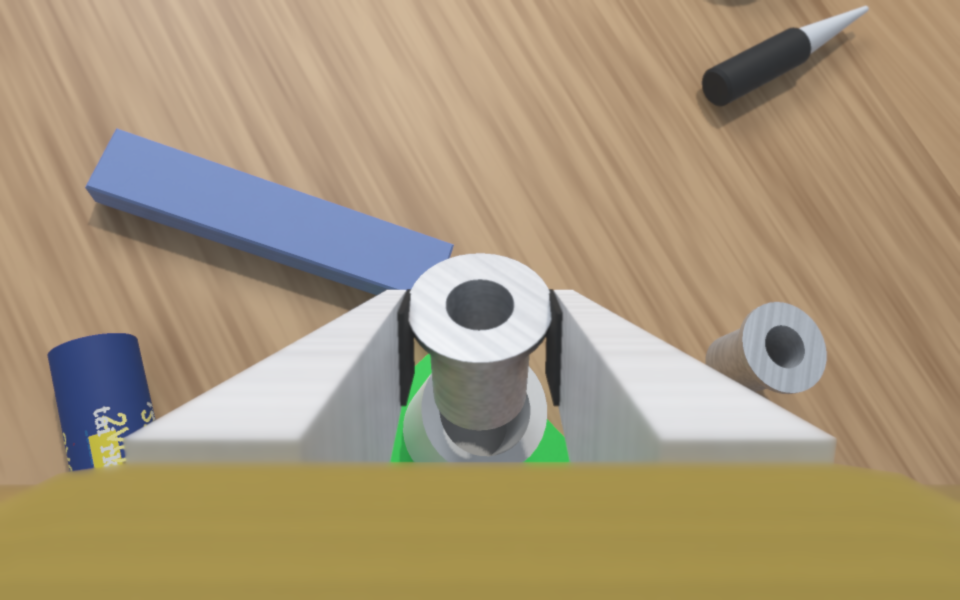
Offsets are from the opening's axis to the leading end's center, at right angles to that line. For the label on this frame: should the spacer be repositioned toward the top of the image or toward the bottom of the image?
Bottom

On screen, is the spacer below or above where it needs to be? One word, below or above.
above

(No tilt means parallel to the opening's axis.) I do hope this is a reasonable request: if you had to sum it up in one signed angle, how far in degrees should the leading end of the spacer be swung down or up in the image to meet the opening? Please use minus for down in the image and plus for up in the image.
+25°

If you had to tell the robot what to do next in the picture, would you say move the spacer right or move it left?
I'd say move it right.

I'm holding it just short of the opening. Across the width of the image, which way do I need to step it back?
To the right.

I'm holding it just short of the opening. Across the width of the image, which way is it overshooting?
To the left.

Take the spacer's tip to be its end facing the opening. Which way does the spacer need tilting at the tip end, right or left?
Left
